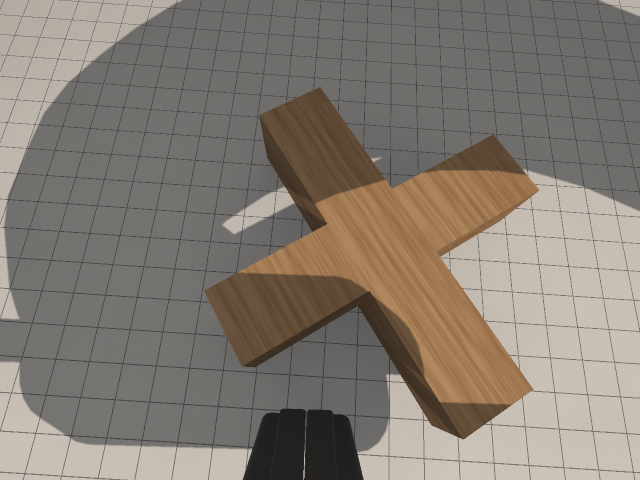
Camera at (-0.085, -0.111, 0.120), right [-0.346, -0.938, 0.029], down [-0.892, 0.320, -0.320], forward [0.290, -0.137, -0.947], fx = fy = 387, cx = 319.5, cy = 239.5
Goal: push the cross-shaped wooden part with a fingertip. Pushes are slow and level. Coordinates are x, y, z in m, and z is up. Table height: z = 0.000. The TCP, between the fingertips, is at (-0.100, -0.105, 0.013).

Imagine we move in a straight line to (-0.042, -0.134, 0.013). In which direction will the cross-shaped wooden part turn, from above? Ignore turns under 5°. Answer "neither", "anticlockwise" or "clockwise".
clockwise

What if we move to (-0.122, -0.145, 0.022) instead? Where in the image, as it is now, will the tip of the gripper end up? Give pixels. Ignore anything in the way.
(508, 477)

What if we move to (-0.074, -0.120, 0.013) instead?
(326, 317)

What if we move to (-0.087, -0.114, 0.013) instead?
(321, 375)
